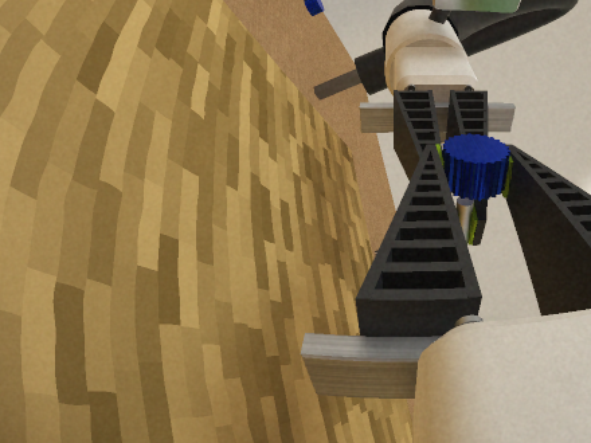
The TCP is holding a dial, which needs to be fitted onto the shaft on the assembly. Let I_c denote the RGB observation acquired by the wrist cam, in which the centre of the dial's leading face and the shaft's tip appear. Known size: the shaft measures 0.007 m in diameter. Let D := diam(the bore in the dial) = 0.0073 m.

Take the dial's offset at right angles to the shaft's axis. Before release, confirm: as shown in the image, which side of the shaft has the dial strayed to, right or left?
Right
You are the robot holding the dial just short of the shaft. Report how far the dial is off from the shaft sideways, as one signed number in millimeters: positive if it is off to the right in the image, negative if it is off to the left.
+2.0 mm
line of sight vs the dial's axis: 59°
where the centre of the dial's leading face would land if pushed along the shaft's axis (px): (470, 200)
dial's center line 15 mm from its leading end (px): (476, 147)
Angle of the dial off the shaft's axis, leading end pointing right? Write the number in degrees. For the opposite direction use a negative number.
1
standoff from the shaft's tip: 8.6 mm
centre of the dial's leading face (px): (472, 182)
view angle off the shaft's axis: 55°
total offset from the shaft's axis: 2.1 mm
